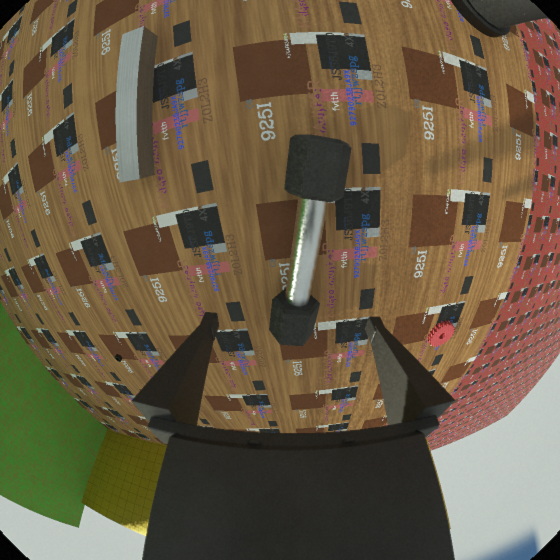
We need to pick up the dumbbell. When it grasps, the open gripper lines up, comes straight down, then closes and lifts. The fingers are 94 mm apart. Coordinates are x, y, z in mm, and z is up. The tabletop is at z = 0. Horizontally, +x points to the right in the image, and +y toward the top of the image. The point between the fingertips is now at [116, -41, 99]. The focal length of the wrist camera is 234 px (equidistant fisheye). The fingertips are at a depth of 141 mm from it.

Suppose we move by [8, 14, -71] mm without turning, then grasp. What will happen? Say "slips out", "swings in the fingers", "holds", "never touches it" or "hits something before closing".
slips out

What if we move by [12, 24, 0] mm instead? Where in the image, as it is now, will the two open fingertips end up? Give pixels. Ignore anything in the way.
[232, 287] and [392, 291]

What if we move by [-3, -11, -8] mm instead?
[218, 323] and [355, 326]
